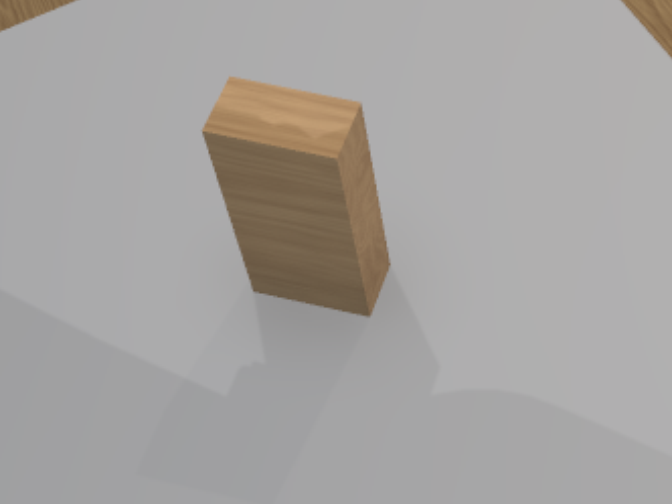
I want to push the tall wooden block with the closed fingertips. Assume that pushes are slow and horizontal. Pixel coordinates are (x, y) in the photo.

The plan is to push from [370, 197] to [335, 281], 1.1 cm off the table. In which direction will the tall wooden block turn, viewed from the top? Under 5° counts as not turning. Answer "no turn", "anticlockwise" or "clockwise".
clockwise

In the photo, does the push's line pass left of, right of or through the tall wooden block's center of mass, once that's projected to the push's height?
Right of it

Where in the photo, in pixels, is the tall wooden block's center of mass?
[303, 203]

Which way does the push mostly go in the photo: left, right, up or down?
down
